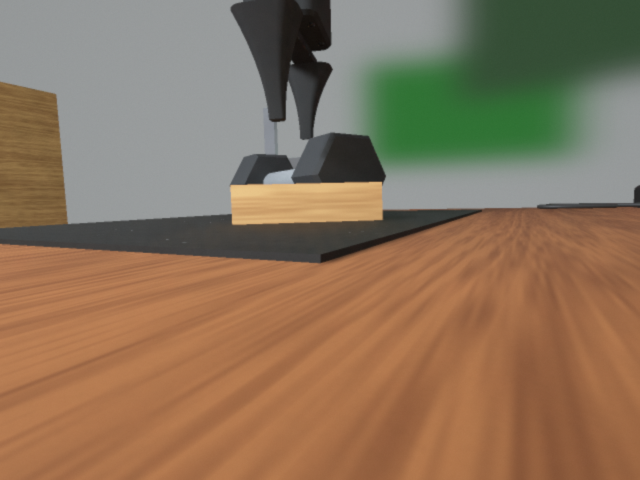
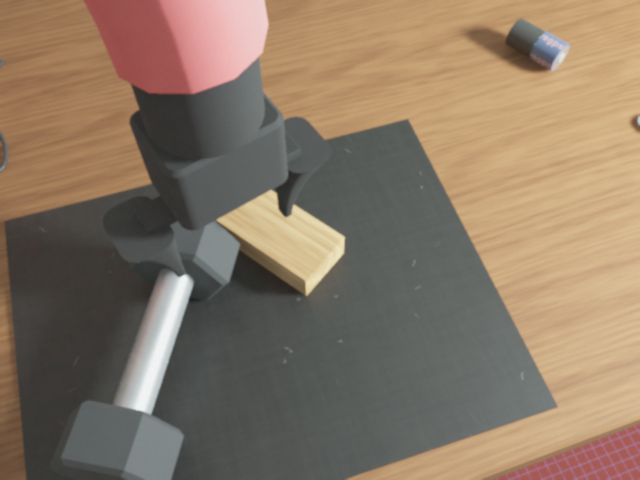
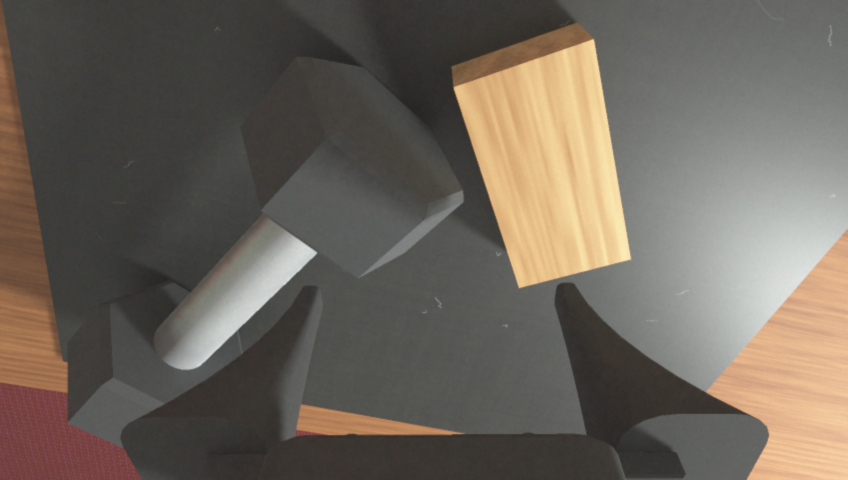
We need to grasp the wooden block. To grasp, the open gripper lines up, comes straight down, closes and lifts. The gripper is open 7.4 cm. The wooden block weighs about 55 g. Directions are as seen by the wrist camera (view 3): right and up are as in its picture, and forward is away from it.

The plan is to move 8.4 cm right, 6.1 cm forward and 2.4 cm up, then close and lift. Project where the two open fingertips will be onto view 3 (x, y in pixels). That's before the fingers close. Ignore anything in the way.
(543, 225) and (716, 222)

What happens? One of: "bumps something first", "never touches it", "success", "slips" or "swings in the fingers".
bumps something first

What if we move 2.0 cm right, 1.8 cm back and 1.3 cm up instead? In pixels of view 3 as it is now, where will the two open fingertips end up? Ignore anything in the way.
(378, 256) and (640, 252)

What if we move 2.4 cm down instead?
(321, 372) and (555, 370)

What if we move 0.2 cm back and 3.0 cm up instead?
(320, 202) and (557, 198)

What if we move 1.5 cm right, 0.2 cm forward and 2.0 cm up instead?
(369, 234) and (601, 231)

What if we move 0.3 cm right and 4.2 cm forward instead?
(349, 285) and (536, 283)

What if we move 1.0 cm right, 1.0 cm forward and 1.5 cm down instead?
(357, 337) and (578, 335)

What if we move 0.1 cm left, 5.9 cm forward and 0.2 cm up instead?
(345, 277) and (518, 275)

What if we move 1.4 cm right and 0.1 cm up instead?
(365, 292) and (599, 289)
